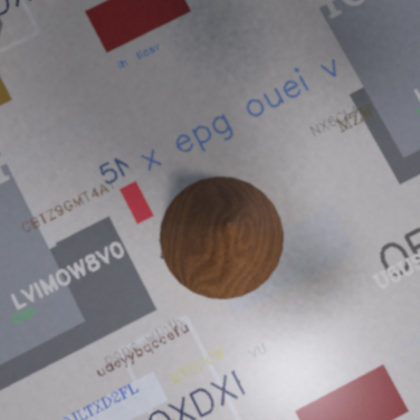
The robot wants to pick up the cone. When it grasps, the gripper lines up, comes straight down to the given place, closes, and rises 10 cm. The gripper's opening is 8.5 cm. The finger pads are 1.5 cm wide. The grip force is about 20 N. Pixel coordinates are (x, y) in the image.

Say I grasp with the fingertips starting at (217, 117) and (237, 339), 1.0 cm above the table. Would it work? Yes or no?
No
